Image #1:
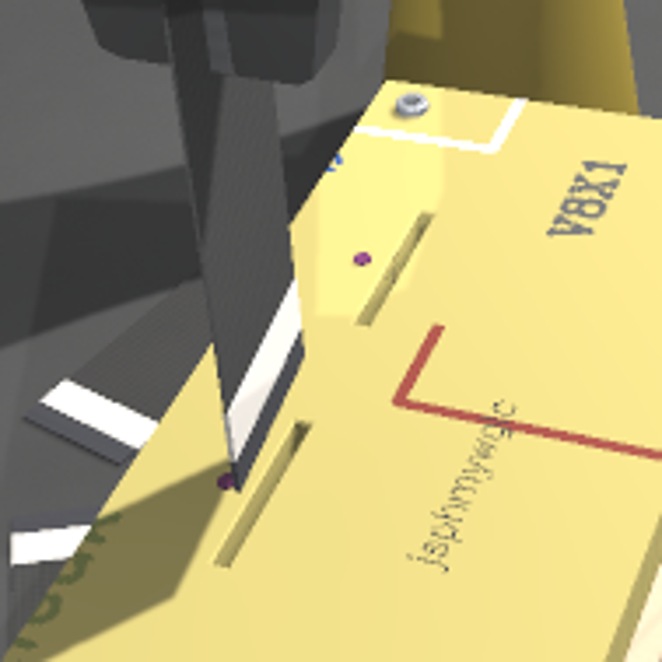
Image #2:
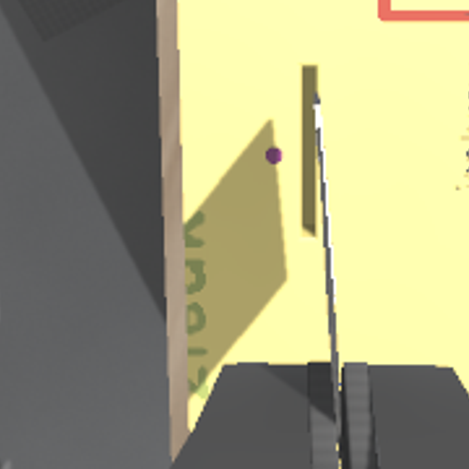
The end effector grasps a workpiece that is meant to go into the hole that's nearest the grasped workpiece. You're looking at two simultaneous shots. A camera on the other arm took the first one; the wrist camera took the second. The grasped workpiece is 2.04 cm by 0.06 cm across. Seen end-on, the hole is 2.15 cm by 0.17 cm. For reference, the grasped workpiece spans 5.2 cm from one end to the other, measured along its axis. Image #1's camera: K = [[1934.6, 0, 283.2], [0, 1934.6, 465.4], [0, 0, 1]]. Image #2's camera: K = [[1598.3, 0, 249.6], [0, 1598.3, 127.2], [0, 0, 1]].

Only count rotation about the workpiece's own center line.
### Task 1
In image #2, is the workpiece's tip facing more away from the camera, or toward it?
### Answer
away

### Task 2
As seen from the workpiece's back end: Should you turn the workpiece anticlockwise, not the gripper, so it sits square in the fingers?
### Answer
no
